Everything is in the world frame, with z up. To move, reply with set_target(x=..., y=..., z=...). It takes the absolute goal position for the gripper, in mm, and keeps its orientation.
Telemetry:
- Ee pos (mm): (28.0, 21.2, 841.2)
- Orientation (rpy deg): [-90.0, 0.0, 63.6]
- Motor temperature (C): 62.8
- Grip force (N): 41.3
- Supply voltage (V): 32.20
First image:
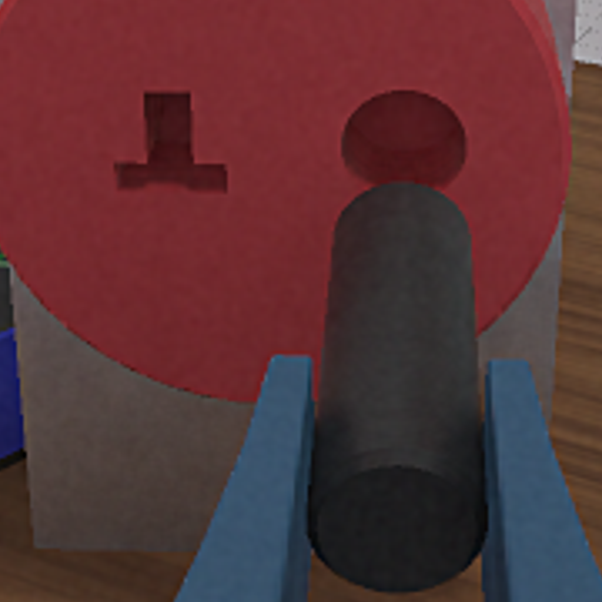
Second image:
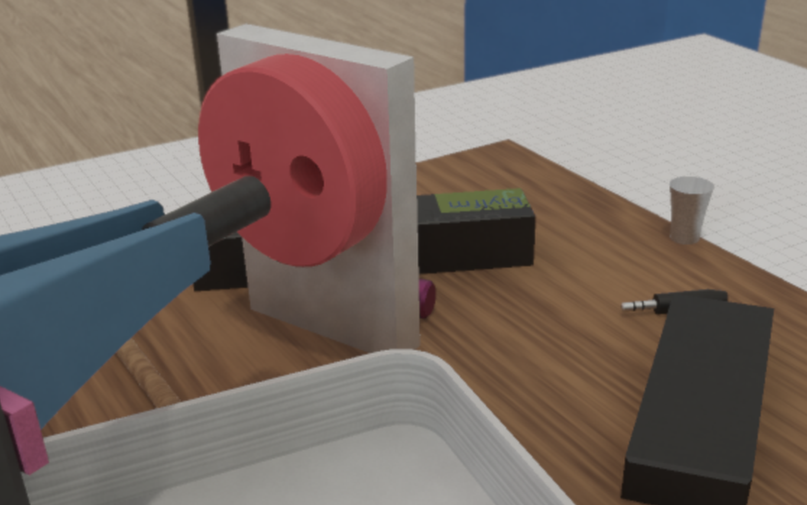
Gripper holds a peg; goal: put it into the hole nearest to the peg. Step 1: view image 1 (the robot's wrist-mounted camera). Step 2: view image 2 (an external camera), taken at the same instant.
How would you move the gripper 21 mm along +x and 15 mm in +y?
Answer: set_target(x=49.0, y=36.2, z=841.2)
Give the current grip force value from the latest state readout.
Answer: 41.3 N
